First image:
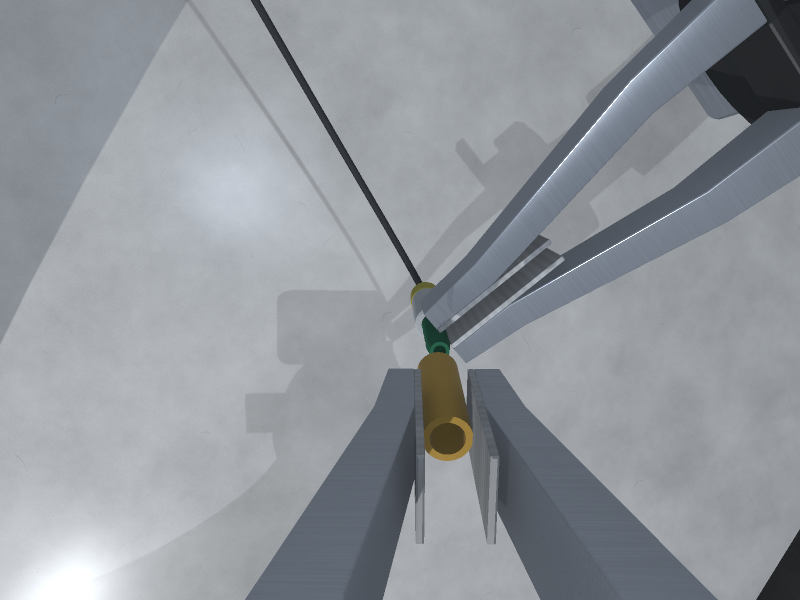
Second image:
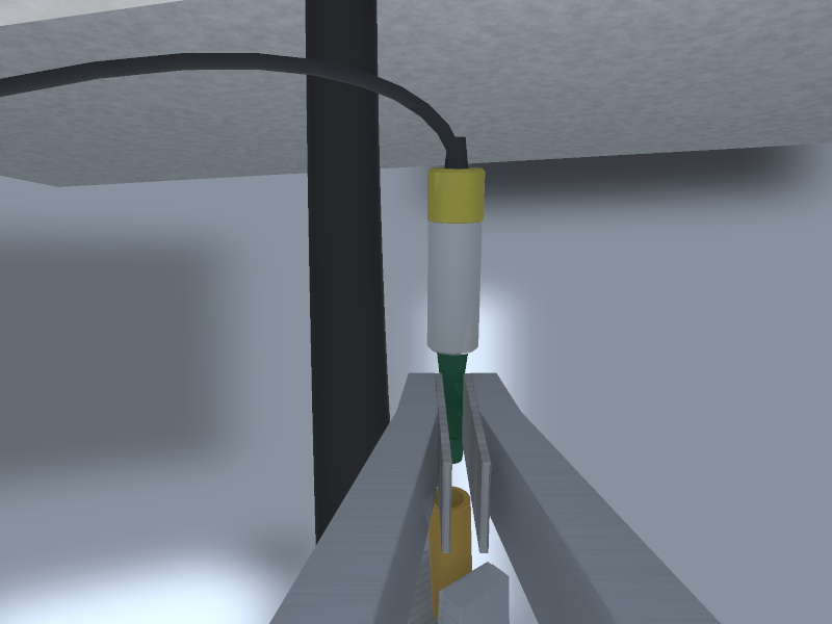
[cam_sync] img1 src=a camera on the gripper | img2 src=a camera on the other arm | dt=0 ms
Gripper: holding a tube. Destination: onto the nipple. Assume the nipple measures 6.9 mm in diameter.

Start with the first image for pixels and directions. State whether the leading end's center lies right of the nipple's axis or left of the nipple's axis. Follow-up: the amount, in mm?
Left, 1.7 mm
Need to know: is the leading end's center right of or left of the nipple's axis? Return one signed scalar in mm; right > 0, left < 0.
-1.7
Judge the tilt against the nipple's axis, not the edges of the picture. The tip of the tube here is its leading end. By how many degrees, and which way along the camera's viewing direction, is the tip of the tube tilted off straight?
4° toward the camera
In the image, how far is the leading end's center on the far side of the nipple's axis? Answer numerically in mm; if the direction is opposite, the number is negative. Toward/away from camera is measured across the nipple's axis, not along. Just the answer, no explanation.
+0.8
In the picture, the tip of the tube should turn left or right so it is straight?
left
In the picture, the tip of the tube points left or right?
right
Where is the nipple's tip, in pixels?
[439, 351]
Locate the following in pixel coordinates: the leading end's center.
[437, 370]
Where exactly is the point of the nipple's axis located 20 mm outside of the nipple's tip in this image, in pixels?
[446, 378]
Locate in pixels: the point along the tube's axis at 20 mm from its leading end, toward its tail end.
[443, 408]
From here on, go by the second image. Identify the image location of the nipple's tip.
[450, 458]
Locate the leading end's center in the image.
[448, 498]
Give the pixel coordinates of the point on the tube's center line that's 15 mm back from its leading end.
[450, 550]
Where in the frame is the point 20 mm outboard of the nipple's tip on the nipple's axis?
[448, 534]
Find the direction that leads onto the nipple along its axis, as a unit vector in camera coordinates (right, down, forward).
[0.00, -0.96, -0.27]
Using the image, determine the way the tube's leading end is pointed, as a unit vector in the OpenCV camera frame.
[-0.05, -0.94, -0.33]
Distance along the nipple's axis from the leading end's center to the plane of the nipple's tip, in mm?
11.5 mm
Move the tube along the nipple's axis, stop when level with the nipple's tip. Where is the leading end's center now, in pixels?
[449, 454]
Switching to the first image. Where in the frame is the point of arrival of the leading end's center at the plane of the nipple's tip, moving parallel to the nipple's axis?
[434, 355]
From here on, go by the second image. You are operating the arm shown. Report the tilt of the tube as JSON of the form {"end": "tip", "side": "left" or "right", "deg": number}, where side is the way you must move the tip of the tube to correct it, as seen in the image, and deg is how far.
{"end": "tip", "side": "right", "deg": 3}
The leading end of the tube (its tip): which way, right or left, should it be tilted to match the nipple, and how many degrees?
Right, 3°
